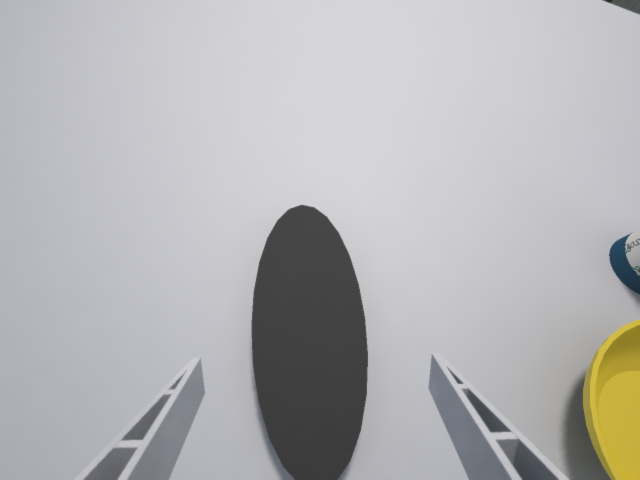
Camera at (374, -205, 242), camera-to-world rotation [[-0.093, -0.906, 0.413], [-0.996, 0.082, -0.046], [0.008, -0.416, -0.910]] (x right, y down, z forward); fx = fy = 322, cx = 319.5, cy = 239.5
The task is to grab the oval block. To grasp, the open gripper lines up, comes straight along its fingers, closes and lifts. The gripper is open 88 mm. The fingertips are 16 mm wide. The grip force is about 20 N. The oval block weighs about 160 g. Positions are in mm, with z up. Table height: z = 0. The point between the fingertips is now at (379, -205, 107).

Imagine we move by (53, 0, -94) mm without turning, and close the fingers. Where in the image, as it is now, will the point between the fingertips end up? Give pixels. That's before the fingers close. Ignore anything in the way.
(310, 299)

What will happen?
It's held firmly, and lifts cleanly.

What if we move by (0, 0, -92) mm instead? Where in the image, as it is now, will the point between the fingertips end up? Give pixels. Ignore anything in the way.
(317, 378)

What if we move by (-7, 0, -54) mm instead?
(318, 391)

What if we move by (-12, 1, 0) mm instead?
(317, 408)

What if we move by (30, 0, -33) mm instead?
(311, 313)
